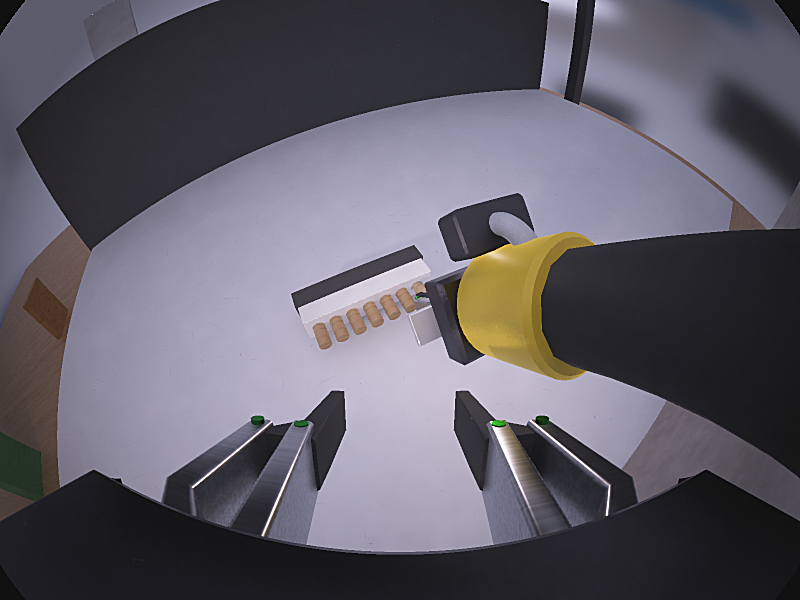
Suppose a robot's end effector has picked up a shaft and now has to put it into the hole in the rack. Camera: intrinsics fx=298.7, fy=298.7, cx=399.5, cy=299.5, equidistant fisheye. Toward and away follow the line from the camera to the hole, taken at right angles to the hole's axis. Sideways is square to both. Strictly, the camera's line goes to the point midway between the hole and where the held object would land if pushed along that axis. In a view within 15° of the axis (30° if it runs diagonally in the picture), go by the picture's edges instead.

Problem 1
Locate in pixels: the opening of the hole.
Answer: (416, 285)
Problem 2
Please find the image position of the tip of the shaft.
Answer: (416, 285)
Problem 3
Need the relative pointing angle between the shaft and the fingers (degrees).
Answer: 40
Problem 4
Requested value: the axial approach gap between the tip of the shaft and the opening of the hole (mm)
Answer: 7.8
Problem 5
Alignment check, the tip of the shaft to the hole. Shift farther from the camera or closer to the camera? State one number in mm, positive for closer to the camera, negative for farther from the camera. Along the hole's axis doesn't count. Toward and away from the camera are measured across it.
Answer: -12.7
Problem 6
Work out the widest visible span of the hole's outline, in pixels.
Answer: 13
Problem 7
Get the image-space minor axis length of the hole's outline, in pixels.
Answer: 7
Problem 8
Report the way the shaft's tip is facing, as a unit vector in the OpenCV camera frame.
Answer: [-0.55, -0.56, 0.62]
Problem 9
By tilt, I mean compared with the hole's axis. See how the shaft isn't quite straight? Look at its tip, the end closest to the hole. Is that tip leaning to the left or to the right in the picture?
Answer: Left
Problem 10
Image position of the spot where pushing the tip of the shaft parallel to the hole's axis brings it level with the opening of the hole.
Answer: (412, 280)
